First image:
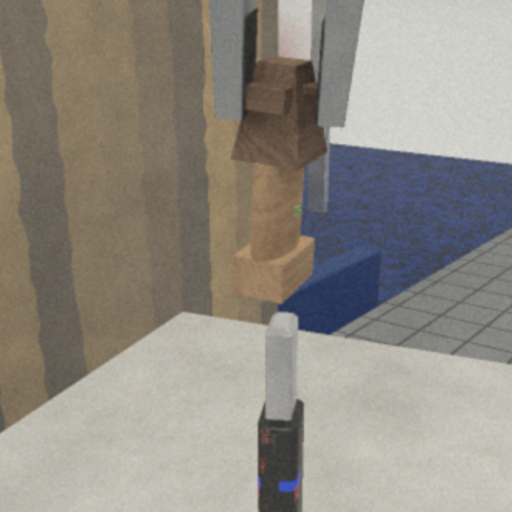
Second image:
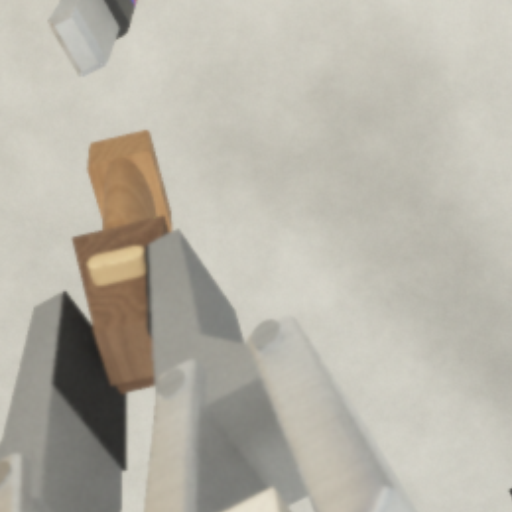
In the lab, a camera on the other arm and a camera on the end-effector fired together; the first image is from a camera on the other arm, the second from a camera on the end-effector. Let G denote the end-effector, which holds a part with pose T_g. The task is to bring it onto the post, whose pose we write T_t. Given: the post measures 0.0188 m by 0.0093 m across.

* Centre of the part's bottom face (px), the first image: (273, 283)
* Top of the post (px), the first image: (282, 320)
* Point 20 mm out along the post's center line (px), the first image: (282, 264)
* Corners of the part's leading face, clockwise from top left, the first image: (232, 293), (266, 264), (312, 274), (281, 304)
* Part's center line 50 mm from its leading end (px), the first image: (282, 106)
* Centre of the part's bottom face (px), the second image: (130, 178)
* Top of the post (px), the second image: (76, 44)
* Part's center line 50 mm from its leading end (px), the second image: (131, 311)
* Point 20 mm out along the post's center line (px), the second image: (64, 70)
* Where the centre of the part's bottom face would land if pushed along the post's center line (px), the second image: (138, 138)
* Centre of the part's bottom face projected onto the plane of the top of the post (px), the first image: (273, 357)
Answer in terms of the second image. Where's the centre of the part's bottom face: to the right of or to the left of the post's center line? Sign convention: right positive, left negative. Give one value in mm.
23.5
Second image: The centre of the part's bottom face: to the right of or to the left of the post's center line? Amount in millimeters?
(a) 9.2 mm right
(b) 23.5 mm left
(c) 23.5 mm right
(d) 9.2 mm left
c
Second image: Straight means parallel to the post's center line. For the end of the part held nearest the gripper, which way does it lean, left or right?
right
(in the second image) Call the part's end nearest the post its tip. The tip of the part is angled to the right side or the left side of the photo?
It is angled to the left side.
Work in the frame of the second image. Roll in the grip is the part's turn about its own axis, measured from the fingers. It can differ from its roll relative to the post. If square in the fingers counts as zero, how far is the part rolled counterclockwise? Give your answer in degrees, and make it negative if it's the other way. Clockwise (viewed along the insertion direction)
-17
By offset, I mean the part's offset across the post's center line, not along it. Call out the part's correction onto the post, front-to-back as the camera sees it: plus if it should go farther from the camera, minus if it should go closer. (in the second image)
-21.5 mm
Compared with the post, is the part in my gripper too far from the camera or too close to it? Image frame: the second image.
It's too far from the camera.
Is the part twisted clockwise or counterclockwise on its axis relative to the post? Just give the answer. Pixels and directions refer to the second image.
Clockwise
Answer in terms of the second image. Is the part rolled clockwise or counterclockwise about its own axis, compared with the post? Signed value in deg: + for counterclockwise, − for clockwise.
-15
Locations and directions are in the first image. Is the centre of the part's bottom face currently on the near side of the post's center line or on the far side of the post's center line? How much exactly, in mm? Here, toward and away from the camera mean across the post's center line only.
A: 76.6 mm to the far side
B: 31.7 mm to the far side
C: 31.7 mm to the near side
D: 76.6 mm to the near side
C
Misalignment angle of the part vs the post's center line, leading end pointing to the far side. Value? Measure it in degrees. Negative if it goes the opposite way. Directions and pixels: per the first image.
5
